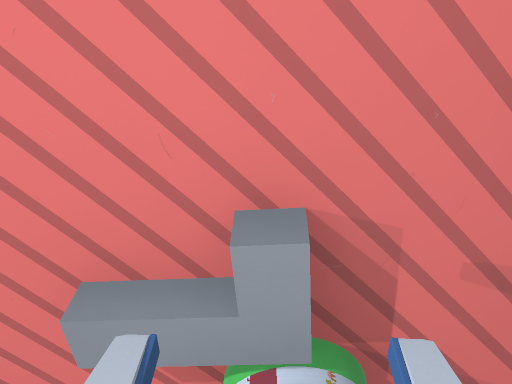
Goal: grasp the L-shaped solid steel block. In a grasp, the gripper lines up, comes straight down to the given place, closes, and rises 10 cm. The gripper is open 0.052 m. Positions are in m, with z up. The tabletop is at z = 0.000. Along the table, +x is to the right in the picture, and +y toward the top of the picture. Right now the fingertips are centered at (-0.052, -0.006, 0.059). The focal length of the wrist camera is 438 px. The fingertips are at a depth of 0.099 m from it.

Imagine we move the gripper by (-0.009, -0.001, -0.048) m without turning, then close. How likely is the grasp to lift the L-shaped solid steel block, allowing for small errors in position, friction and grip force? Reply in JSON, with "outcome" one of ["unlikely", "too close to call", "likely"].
{"outcome": "too close to call"}

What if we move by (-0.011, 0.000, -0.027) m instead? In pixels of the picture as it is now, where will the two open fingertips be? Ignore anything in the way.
(140, 263) and (325, 265)

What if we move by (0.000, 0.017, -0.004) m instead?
(154, 274) and (396, 276)

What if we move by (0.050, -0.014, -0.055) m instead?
(340, 249) and (491, 250)

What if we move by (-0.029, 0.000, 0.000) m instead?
(32, 339) and (257, 342)
